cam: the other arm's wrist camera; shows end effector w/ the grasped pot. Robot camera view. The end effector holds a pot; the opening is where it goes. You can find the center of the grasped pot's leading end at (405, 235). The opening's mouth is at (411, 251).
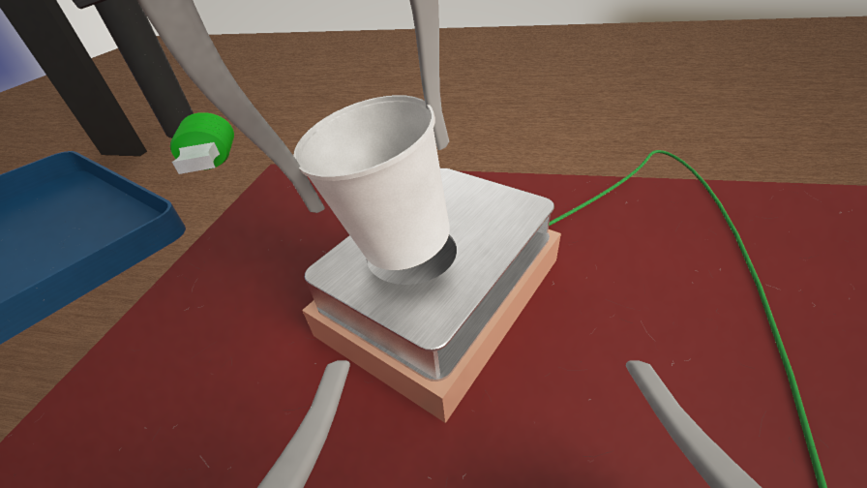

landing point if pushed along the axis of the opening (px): (408, 254)

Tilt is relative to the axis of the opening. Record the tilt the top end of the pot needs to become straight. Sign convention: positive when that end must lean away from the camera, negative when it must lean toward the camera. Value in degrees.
3°
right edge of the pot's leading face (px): (448, 223)
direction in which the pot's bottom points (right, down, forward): [0.23, 0.68, 0.69]
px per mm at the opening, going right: 1.7

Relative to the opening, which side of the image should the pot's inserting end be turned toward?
Left

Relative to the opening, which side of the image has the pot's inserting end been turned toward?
Right
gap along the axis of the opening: 14.2 mm
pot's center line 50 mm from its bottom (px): (374, 159)
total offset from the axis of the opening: 3.1 mm
